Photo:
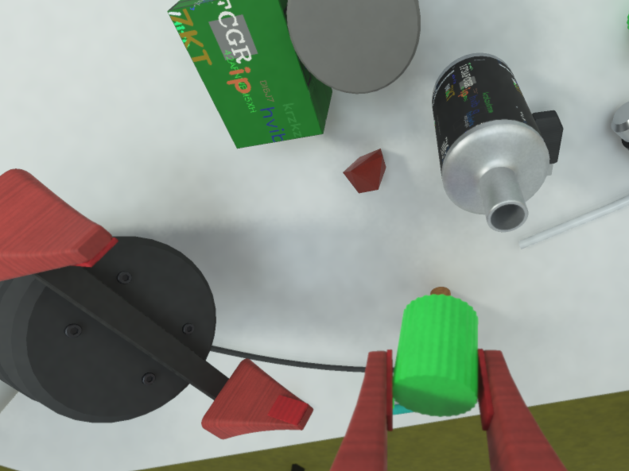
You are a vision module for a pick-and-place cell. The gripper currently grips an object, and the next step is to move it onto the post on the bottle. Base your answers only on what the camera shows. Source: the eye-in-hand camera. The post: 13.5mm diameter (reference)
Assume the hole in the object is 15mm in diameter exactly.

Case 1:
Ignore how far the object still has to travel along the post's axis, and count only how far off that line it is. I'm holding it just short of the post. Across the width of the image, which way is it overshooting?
To the left.
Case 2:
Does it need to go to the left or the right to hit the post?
right
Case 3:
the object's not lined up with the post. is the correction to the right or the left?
to the right
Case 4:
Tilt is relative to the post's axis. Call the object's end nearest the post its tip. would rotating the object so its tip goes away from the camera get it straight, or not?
no
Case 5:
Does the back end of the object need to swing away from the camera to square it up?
Yes
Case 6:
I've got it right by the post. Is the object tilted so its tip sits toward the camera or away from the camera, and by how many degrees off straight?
Tip away from the camera, 3°
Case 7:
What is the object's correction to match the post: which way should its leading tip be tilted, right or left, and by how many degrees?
Left, 8 degrees
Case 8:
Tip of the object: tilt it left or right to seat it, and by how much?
Left by 8°
